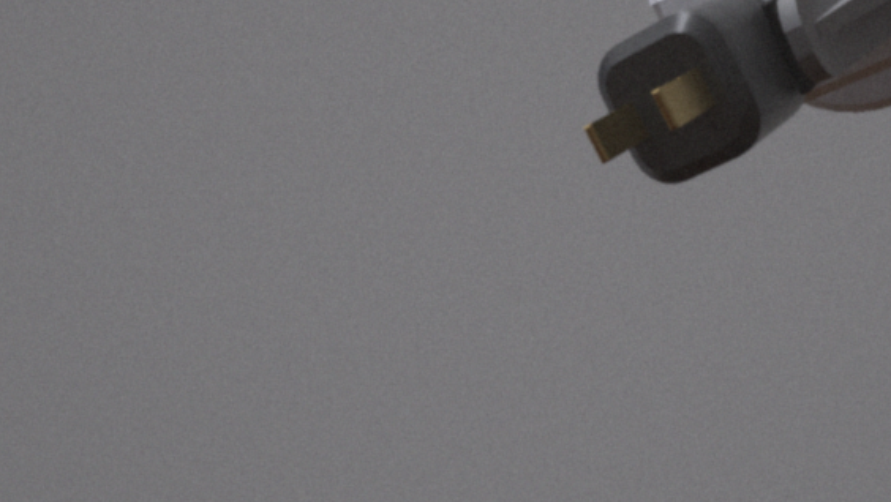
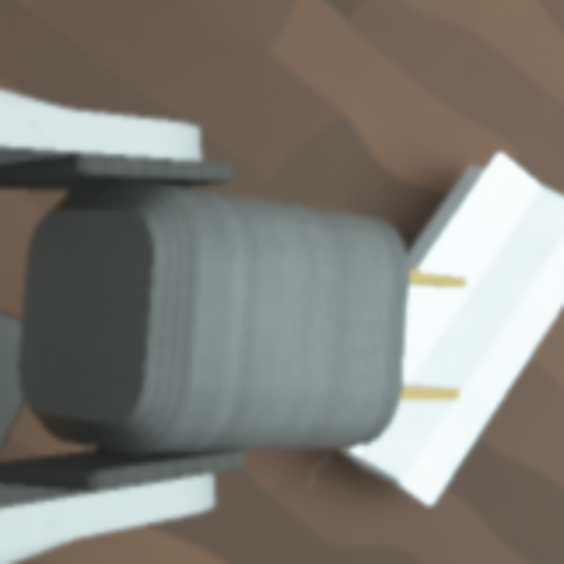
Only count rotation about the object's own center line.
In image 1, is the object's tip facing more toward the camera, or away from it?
Toward

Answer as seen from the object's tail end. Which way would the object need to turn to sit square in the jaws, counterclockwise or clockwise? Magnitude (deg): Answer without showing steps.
Counterclockwise, 3.0°
